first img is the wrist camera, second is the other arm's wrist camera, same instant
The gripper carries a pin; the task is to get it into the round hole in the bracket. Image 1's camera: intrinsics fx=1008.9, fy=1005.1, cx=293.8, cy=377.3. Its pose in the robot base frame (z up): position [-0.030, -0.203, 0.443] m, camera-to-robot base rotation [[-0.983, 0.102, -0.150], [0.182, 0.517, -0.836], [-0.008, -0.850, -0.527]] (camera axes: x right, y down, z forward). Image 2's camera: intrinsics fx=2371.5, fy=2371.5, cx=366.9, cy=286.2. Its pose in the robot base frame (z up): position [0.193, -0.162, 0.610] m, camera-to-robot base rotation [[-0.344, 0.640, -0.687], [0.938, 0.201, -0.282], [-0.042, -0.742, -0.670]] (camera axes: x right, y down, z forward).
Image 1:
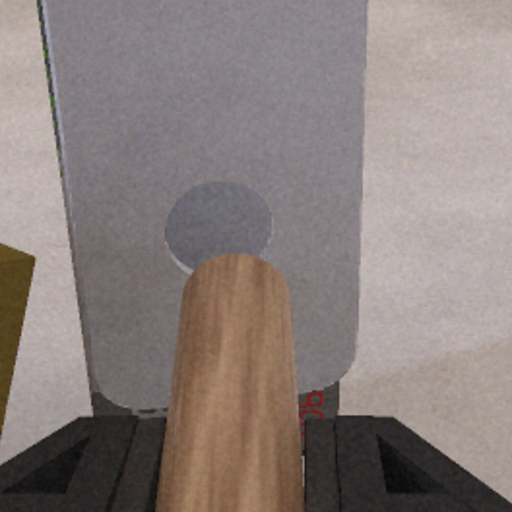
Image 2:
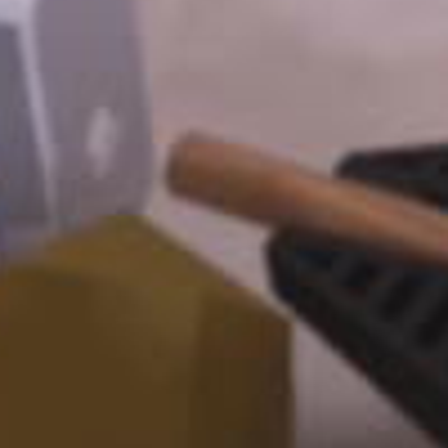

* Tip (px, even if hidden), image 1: (236, 299)
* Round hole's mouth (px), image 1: (220, 232)
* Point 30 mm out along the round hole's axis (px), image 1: (267, 389)
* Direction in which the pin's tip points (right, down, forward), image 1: [-0.04, -0.54, 0.84]
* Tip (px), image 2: (180, 163)
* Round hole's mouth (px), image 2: (103, 138)
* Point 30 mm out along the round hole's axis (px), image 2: (300, 178)
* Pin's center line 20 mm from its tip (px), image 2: (303, 204)
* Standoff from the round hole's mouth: 12 mm
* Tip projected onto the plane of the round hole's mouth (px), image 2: (105, 147)
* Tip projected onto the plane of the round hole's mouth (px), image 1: (221, 247)
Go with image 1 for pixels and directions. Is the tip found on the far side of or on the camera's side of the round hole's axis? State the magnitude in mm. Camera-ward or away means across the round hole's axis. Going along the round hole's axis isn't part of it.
2 mm to the far side
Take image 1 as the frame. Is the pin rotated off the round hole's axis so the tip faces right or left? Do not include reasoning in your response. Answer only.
Right
